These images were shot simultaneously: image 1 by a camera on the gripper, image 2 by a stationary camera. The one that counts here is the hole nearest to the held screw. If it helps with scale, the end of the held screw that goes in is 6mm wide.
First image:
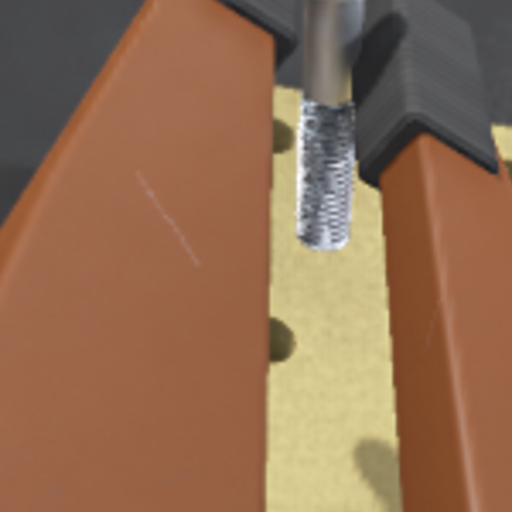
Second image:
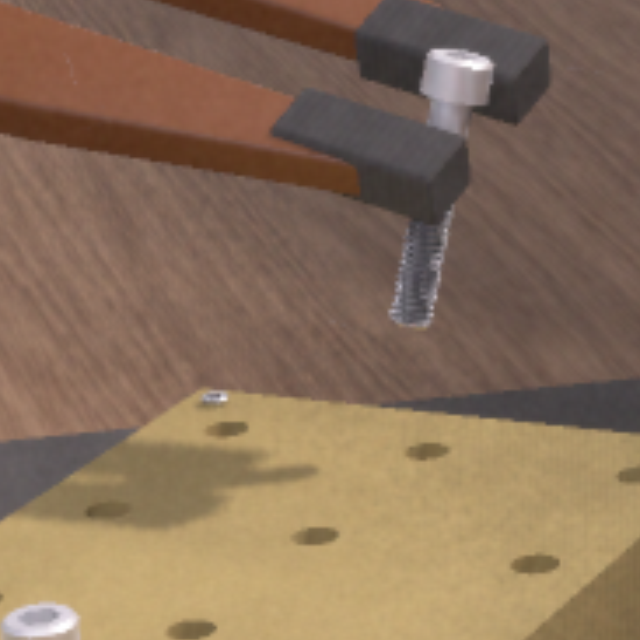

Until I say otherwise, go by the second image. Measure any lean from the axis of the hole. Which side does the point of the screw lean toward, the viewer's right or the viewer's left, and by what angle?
The viewer's left, 15°
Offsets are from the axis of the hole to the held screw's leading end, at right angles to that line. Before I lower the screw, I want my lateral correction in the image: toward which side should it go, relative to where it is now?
The right.
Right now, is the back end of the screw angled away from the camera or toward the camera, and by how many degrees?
Away from the camera, 5 degrees
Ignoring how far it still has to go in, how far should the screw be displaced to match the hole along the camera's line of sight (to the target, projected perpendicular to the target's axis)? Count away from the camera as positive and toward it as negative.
+1.2 mm
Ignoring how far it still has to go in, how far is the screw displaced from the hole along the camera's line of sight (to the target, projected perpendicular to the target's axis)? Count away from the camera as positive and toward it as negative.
-1.2 mm
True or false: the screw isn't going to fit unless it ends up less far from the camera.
False
